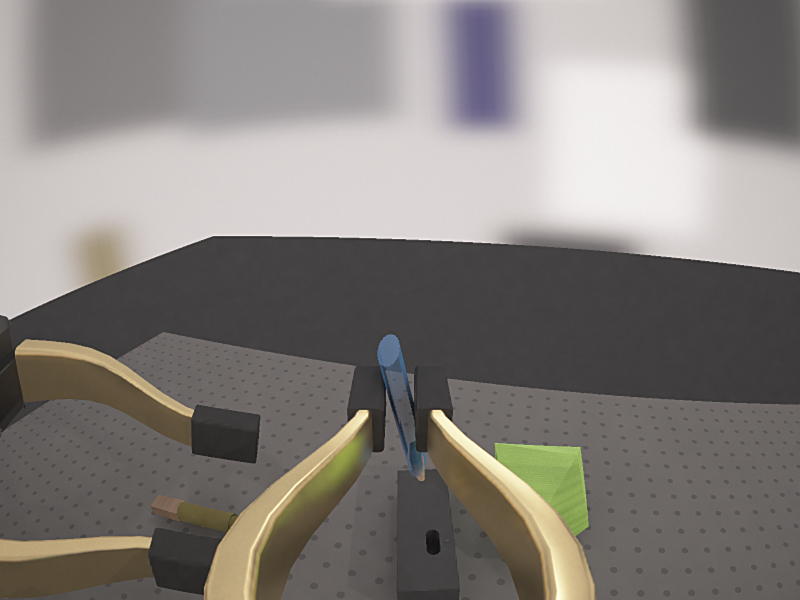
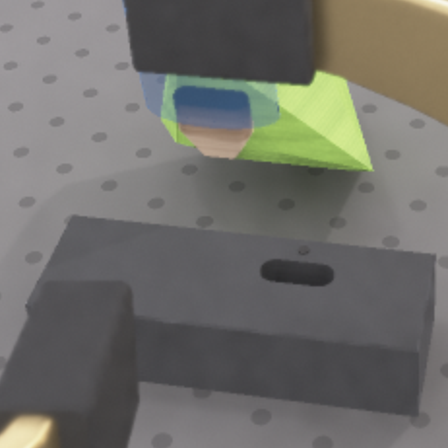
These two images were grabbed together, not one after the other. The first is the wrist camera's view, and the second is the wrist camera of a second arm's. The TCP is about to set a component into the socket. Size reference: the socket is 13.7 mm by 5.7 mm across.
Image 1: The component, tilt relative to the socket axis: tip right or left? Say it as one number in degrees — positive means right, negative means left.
10

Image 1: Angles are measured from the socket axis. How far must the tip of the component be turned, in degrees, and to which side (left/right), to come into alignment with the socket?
10 degrees, left

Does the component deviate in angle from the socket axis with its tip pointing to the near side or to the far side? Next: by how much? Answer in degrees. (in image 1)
1 deg to the far side

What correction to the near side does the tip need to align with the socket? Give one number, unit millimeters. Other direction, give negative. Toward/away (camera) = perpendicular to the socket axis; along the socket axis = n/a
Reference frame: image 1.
10.3

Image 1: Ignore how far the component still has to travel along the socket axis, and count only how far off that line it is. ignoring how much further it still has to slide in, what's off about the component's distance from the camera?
it's too far

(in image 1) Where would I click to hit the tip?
(421, 475)

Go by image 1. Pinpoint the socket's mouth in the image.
(433, 541)

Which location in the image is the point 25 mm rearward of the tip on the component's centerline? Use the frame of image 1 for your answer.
(408, 427)

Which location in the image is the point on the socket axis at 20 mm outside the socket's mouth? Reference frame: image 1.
(433, 511)

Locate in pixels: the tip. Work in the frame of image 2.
(220, 152)

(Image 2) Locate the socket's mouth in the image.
(297, 272)

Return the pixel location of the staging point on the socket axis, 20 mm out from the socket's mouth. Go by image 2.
(291, 187)

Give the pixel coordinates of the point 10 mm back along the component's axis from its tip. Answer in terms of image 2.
(212, 110)

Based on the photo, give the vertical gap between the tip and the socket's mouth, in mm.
29.8

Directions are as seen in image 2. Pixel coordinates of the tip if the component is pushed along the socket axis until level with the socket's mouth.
(234, 282)

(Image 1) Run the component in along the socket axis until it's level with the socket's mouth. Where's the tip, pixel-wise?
(421, 523)
